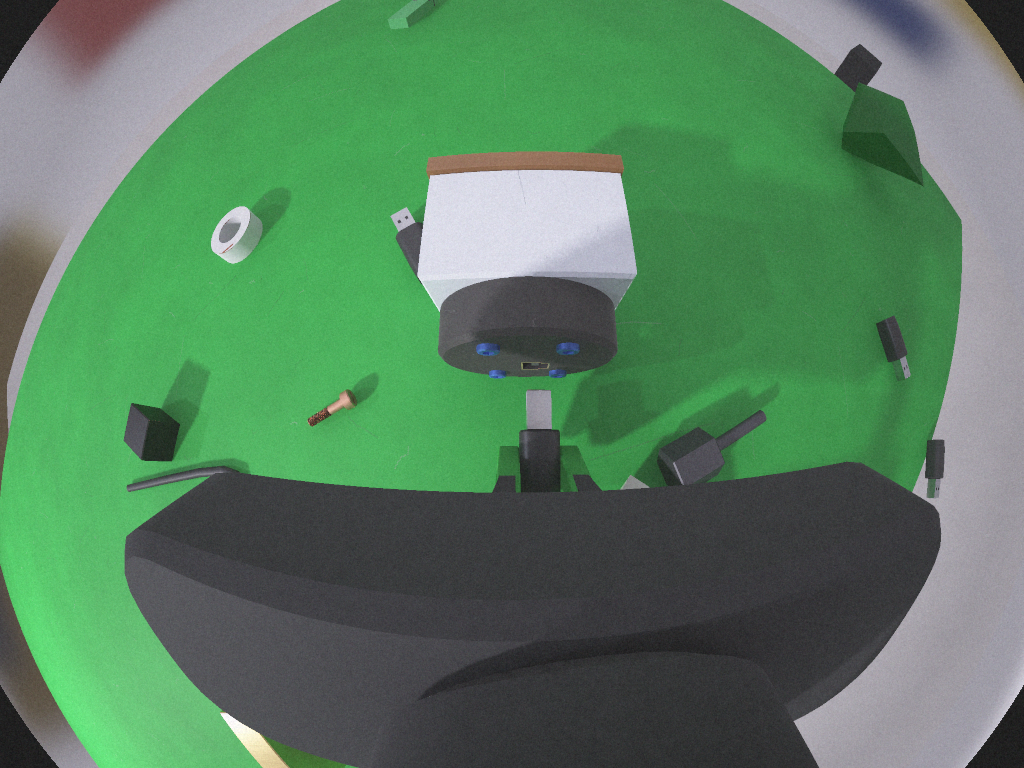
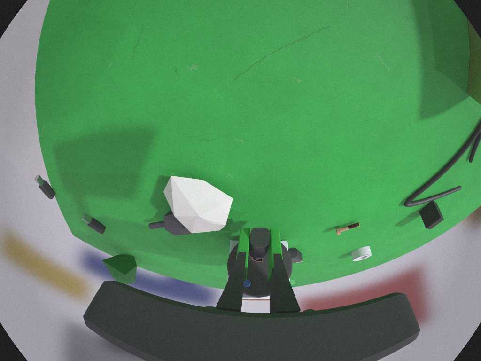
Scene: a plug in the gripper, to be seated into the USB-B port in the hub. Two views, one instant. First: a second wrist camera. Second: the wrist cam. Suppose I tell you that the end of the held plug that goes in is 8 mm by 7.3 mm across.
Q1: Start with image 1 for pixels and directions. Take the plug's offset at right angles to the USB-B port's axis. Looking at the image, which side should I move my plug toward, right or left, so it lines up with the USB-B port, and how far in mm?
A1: Left, 0.9 mm
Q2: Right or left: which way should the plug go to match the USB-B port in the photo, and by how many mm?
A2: Left, 0.9 mm
